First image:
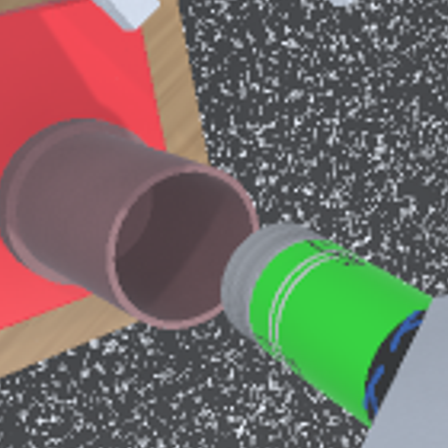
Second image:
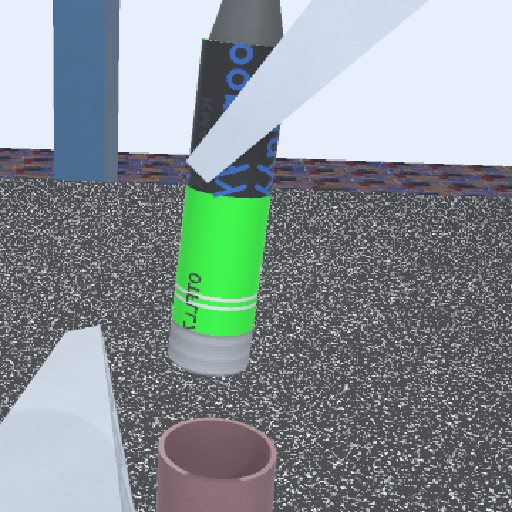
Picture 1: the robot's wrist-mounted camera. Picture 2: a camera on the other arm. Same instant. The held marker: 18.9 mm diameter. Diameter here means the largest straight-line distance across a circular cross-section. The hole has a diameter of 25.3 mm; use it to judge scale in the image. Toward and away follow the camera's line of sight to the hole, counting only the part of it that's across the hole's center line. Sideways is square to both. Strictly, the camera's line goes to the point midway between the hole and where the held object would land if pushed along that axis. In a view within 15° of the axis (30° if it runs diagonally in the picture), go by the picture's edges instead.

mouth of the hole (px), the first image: [186, 246]
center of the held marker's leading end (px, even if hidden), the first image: [273, 278]
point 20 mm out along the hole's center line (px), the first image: [244, 272]
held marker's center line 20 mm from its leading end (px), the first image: [339, 321]
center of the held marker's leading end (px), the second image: [207, 361]
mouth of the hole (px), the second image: [217, 448]
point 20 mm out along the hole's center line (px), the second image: [221, 371]
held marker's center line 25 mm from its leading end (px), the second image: [219, 259]
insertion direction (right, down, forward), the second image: [-0.01, 0.96, 0.29]
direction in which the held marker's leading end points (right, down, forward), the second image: [-0.09, 0.97, 0.24]
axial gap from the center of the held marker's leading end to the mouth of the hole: 20.5 mm
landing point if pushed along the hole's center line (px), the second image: [203, 438]
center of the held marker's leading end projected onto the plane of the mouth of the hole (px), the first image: [211, 252]
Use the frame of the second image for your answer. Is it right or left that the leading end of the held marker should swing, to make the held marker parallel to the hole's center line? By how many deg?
right, 4°
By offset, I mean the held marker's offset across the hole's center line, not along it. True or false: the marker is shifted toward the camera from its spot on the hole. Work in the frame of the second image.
False
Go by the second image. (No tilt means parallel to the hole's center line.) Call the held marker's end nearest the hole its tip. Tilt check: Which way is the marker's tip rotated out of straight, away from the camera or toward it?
The tip is rotated 4° toward the camera.
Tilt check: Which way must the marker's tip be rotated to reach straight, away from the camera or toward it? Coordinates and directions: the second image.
The tip must be rotated 4° away from the camera.
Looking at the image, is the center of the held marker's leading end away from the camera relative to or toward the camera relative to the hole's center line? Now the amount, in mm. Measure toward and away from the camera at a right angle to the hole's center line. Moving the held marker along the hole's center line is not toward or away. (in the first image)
away, 4.9 mm
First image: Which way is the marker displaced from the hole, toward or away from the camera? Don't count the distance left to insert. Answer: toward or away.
away
